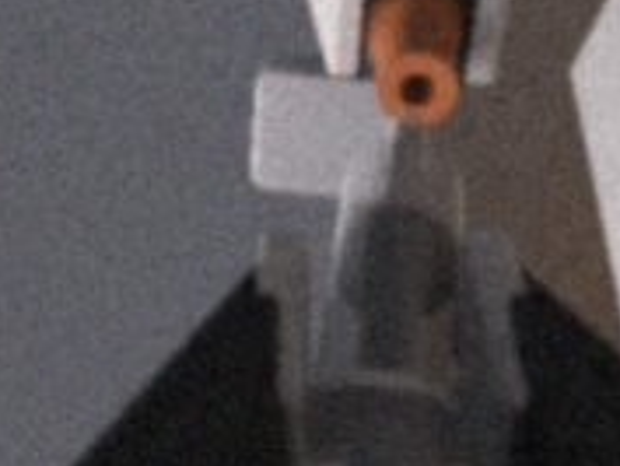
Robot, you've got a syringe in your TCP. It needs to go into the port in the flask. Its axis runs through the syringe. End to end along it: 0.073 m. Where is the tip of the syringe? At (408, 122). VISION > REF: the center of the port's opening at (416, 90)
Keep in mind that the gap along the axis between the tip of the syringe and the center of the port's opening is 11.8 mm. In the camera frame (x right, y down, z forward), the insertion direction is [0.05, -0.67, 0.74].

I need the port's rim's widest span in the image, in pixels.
39

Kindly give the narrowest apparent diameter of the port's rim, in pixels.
34

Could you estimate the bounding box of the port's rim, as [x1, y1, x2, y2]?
[397, 73, 436, 107]

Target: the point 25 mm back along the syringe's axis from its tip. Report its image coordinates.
(397, 250)

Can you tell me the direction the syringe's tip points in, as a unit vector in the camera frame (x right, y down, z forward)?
[0.11, -0.74, 0.66]

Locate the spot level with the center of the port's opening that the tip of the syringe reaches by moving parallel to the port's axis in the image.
(407, 78)

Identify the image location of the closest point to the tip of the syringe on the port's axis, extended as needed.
(418, 134)

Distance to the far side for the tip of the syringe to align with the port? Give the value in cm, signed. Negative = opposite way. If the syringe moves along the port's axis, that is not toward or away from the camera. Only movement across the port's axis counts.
0.21

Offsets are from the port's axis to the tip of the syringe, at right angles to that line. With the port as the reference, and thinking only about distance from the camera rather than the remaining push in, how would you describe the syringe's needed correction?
Further from the camera

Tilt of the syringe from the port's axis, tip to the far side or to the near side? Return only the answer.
near side

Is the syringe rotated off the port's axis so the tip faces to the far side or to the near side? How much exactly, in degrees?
5.7° to the near side

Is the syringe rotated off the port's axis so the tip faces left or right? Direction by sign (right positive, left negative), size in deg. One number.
4.0

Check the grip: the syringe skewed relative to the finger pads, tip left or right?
right
